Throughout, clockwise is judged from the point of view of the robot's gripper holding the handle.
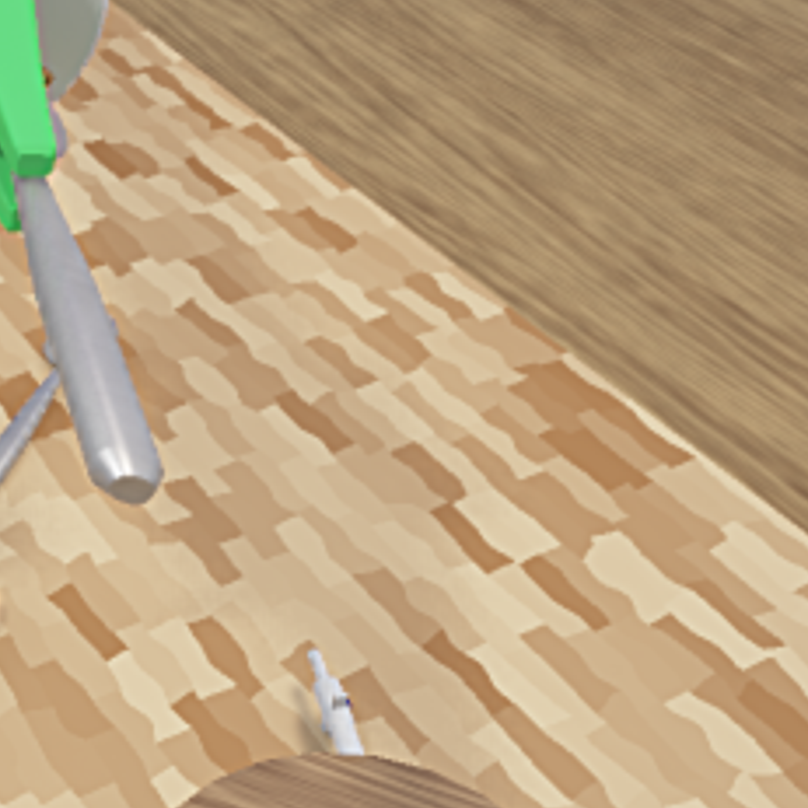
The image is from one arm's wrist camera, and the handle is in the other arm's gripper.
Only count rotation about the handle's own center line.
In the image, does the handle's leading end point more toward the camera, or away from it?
Toward
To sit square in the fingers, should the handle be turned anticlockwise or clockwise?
Clockwise
